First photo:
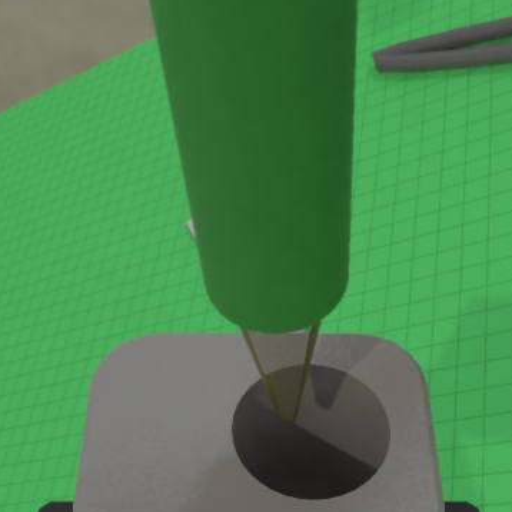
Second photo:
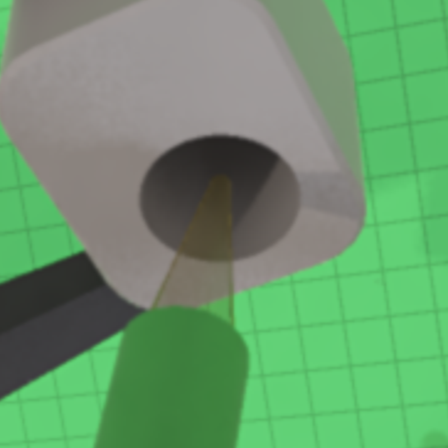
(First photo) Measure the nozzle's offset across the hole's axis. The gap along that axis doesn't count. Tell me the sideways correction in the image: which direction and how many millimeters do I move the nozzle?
Right, 2.2 mm
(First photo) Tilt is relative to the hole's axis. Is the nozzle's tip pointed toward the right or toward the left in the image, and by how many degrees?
Toward the right, 3°
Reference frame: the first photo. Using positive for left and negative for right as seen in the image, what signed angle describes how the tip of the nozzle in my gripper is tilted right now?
-3°
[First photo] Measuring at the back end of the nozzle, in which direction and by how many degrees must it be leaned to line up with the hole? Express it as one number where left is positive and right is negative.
-3°
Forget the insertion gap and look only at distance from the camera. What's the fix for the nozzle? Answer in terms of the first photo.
Move it toward the camera.
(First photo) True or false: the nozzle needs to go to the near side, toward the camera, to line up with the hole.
True
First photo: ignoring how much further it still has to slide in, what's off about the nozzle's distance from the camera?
it's too far
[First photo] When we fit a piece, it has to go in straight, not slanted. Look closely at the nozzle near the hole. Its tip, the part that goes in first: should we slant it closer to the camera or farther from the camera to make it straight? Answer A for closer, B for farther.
A
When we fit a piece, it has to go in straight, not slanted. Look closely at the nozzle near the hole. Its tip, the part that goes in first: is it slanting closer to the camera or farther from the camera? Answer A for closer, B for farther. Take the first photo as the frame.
B
